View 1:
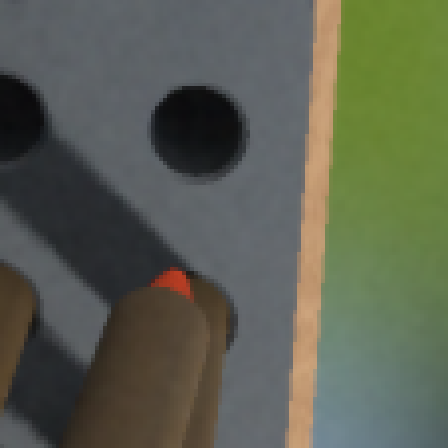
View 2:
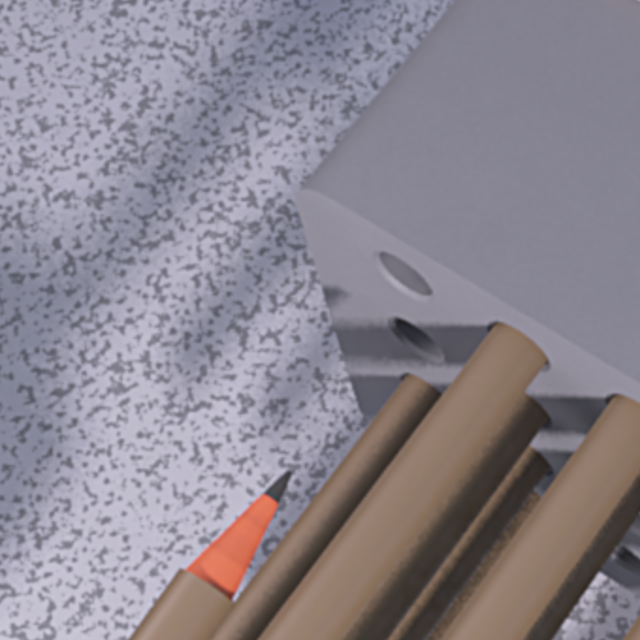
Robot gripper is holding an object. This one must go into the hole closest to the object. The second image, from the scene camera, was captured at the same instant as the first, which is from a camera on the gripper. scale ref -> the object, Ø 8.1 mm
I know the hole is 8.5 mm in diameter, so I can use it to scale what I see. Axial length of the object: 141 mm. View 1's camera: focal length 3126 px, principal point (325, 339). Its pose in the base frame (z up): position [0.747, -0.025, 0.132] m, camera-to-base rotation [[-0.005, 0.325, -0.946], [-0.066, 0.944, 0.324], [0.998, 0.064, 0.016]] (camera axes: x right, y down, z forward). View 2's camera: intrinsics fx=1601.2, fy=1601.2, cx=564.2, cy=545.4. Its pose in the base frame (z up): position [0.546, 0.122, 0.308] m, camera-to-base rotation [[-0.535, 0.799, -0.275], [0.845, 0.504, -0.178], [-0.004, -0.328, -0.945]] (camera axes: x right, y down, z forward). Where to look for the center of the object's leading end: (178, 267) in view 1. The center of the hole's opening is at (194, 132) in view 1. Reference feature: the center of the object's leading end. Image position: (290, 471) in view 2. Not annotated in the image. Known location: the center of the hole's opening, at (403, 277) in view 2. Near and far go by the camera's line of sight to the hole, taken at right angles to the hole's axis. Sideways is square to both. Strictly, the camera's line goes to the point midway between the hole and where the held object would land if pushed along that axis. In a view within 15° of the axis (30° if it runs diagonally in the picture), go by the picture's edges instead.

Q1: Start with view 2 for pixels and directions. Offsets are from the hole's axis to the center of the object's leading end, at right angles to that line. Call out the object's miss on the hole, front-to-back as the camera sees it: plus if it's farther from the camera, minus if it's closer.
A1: -2 mm
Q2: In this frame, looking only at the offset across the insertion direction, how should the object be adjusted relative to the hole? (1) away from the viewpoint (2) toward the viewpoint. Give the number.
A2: 1
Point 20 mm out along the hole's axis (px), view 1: (184, 189)
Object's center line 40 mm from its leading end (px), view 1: (124, 437)
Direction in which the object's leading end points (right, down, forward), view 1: [0.05, -0.32, 0.95]
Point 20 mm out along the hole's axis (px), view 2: (311, 394)
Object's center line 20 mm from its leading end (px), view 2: (195, 603)
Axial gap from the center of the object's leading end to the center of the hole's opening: 30 mm
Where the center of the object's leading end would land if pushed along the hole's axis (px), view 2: (429, 292)
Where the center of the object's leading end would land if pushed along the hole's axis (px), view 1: (194, 176)
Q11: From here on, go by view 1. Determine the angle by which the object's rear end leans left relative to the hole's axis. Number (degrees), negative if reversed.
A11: 3
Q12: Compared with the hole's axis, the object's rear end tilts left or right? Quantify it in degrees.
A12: Left, 3°
